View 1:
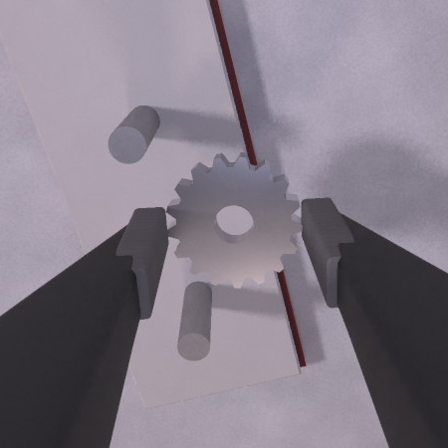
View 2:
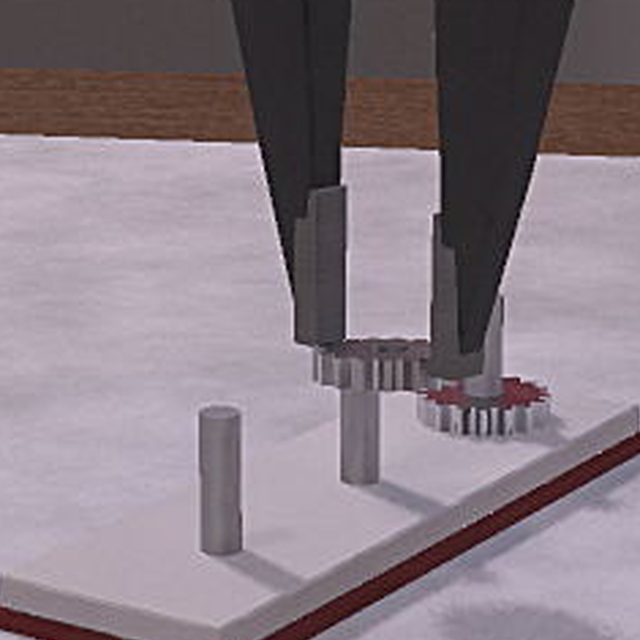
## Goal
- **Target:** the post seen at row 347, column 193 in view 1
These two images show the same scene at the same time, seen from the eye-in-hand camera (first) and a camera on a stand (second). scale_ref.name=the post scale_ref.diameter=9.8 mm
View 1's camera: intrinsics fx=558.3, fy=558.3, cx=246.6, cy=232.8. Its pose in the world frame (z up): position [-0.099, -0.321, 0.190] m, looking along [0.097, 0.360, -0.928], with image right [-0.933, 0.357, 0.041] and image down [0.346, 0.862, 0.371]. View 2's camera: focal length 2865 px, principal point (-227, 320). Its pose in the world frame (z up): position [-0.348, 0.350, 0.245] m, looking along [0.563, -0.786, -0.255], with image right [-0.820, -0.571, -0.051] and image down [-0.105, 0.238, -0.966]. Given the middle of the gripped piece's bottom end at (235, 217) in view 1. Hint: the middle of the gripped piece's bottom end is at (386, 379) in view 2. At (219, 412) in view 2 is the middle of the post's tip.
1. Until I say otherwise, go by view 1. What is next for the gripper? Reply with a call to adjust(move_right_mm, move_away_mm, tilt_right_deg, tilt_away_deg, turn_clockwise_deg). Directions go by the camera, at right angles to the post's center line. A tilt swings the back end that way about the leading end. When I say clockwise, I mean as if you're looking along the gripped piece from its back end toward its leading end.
adjust(-10.5, 42.7, 4, 4, 0)
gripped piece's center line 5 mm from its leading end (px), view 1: (234, 222)
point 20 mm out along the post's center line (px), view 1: (190, 389)
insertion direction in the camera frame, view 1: [-0.04, -0.37, 0.93]
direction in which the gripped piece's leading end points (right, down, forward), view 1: [0.03, -0.30, 0.95]
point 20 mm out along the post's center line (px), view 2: (218, 330)
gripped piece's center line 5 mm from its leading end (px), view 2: (386, 358)
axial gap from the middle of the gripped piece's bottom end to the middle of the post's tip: 2.1 mm
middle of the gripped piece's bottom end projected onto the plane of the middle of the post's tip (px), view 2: (386, 387)
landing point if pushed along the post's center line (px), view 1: (235, 214)
